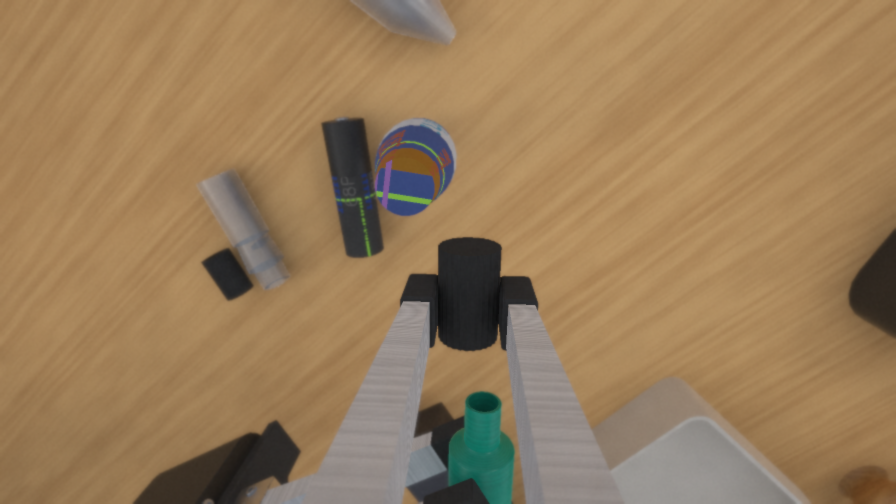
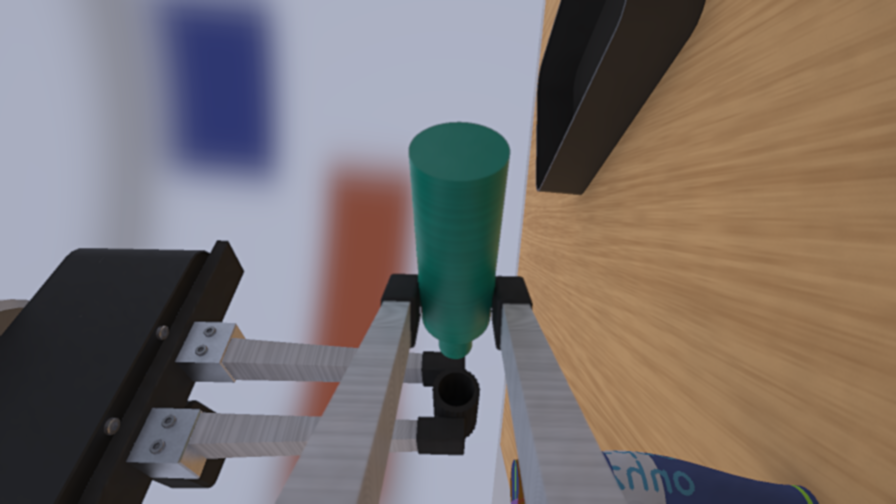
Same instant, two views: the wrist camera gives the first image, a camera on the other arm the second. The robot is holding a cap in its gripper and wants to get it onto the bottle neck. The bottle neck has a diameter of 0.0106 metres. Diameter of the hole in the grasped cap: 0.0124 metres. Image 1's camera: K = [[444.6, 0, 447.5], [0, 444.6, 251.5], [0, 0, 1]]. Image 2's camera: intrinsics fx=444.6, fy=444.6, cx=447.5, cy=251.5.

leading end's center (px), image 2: [456, 389]
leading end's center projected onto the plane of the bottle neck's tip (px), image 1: [466, 400]
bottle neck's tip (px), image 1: [483, 401]
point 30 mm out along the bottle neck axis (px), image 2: [454, 387]
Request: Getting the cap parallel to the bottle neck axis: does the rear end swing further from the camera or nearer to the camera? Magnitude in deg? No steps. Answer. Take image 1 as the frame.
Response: 0 degrees
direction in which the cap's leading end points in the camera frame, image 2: [0.00, -0.68, -0.74]
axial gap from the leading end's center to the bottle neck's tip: 21 mm
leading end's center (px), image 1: [467, 335]
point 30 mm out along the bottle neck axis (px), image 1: [486, 307]
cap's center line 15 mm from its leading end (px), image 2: [455, 407]
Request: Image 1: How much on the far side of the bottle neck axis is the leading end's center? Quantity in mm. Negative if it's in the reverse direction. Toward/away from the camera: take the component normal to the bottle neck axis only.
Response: 0
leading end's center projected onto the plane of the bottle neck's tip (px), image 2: [457, 358]
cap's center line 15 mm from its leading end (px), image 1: [468, 285]
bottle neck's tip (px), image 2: [455, 343]
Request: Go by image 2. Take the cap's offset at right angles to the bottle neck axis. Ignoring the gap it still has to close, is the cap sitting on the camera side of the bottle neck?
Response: Yes
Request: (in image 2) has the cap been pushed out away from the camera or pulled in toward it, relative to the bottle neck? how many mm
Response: pulled in toward the camera, 5 mm
